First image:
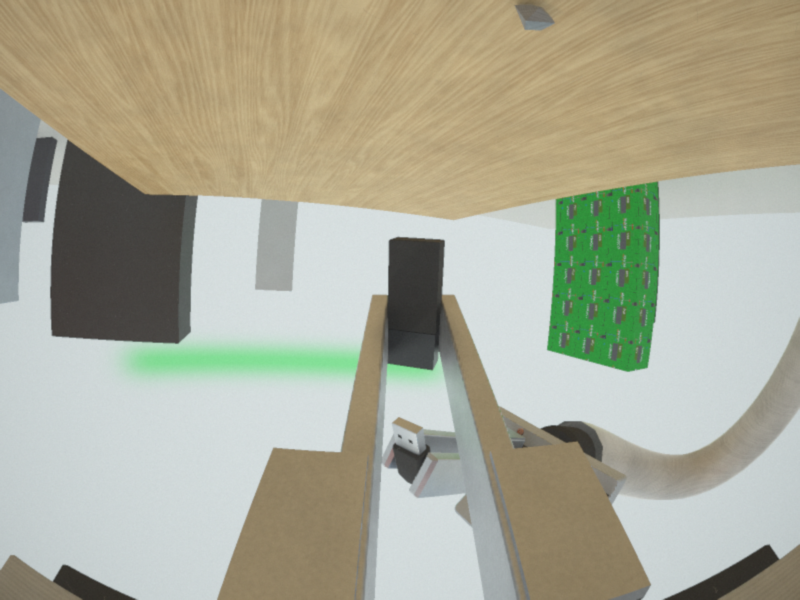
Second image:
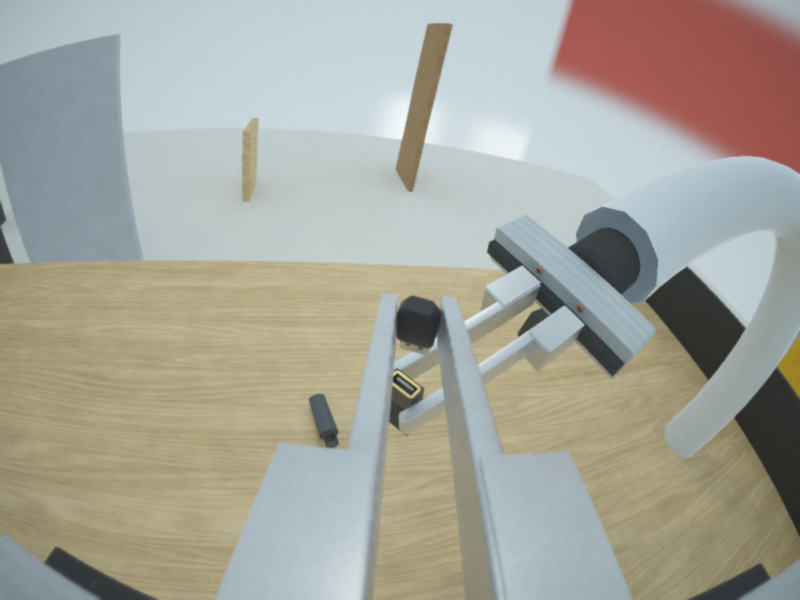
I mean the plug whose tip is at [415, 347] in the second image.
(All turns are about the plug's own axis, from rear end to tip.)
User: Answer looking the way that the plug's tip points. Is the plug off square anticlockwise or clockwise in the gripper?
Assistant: Clockwise

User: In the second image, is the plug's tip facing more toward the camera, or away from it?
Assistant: Away

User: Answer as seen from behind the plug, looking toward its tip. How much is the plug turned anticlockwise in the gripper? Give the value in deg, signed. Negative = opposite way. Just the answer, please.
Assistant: -15

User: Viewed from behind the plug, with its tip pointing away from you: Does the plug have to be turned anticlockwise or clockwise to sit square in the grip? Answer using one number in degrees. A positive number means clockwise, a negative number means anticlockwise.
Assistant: -15

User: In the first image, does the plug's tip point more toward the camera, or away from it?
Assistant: Toward

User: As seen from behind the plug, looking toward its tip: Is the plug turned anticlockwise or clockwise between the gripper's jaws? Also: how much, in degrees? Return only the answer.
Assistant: Clockwise, 15°
